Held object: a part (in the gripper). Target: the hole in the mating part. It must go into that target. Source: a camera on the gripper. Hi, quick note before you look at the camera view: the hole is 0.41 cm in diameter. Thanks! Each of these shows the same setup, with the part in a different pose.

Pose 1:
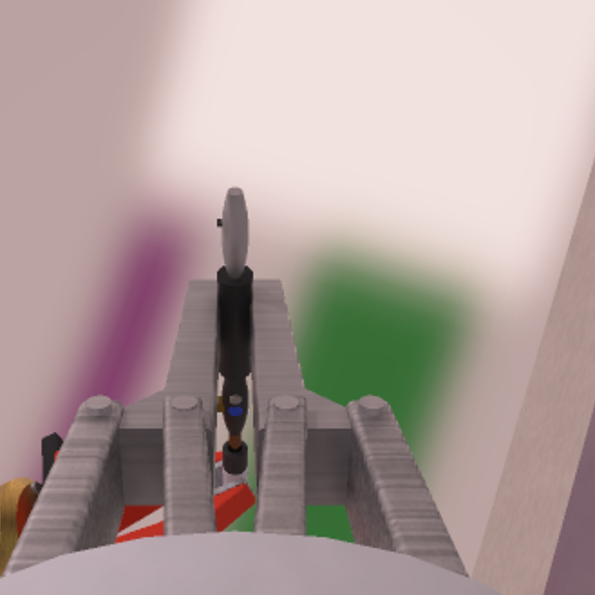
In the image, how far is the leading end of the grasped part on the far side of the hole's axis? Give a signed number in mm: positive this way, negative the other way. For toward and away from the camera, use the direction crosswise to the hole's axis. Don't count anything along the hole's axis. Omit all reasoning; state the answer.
0

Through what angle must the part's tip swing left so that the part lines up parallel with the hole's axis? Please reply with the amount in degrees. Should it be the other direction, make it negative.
0

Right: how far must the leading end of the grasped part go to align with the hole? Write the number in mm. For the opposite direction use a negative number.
0

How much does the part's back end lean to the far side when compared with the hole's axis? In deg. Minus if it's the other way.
0
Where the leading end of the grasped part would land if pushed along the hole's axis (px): (235,447)
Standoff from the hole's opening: 0 mm

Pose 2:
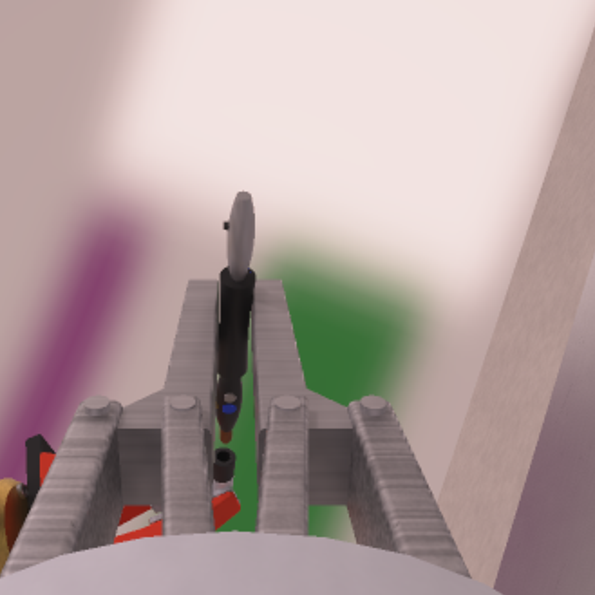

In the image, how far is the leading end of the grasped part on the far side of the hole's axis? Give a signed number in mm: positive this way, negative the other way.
0

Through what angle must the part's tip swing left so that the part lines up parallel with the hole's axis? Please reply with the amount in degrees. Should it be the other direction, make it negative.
1

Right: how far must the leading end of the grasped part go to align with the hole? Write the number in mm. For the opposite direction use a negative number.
0

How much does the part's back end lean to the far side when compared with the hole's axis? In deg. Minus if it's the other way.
-2
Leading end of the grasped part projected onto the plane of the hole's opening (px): (224,456)
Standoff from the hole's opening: 6 mm

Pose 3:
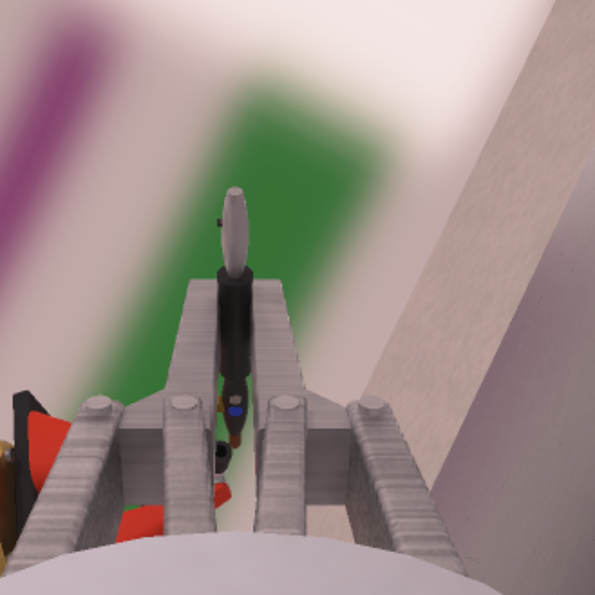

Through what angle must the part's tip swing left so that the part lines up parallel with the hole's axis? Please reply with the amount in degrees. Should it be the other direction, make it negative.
13

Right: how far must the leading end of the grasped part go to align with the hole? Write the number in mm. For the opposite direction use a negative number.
-4

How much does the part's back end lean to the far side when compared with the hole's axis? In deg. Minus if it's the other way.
9
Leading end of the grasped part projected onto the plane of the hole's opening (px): (233,452)
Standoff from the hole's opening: 3 mm

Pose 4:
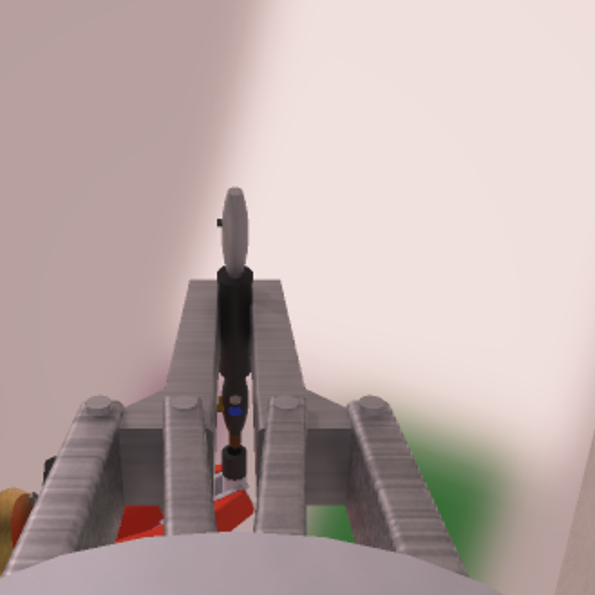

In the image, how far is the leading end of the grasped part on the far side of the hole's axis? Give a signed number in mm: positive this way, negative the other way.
1

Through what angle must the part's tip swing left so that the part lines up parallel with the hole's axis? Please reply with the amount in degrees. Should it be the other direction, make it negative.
0

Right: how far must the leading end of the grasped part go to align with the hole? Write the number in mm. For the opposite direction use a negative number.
0

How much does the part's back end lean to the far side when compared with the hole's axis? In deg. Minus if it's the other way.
-11
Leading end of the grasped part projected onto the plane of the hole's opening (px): (235,447)
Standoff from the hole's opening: 0 mm

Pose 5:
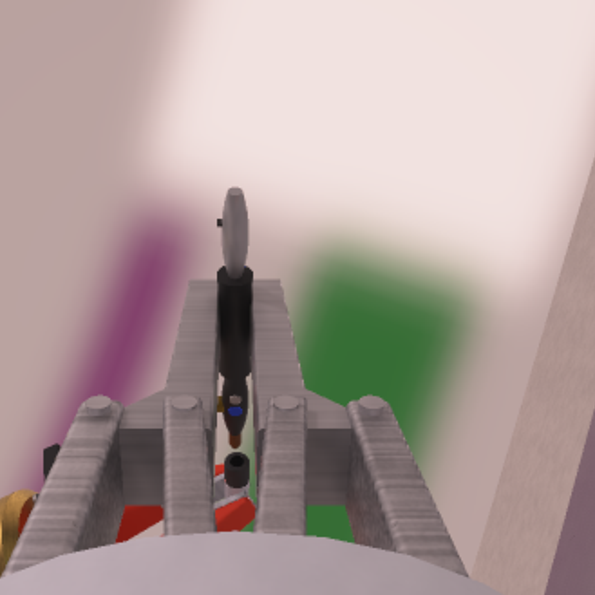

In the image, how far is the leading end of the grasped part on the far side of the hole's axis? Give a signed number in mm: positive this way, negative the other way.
3

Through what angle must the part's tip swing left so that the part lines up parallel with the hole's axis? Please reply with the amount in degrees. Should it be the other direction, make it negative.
0

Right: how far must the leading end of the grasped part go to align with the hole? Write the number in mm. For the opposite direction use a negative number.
1

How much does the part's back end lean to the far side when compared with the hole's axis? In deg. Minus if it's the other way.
0
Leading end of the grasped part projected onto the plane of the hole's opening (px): (235,453)
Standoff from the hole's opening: 3 mm

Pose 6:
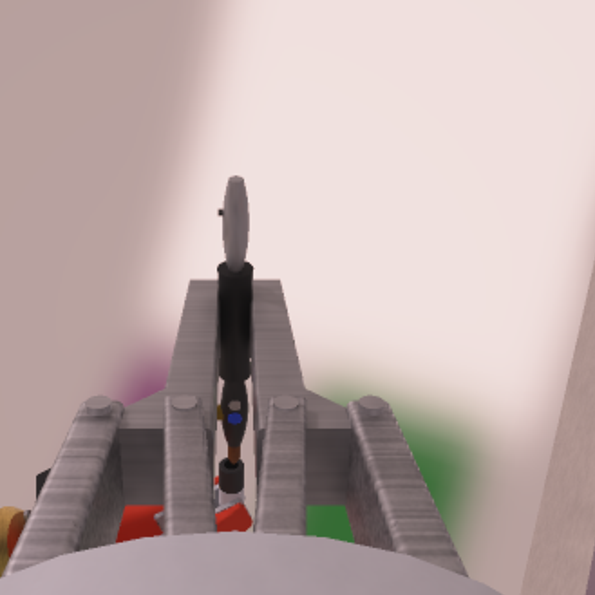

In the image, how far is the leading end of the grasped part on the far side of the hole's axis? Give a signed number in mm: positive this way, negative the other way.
-2

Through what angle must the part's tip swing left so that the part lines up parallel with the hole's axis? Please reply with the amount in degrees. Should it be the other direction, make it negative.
0

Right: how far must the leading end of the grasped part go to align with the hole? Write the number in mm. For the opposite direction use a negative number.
-1

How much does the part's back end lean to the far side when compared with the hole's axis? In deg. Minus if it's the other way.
-3
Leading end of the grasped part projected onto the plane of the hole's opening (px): (234,469)
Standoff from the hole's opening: 3 mm

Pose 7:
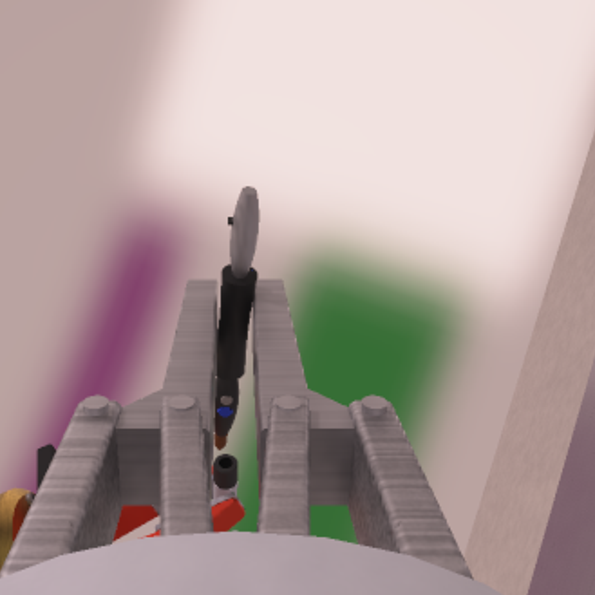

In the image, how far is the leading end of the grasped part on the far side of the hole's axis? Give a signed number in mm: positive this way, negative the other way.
-2

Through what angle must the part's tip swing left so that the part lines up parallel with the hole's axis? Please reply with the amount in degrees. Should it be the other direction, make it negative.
-4

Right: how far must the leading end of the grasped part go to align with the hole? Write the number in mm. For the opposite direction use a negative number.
2

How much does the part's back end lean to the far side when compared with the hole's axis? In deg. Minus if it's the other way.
1
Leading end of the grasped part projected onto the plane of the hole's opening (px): (219,468)
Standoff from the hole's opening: 10 mm
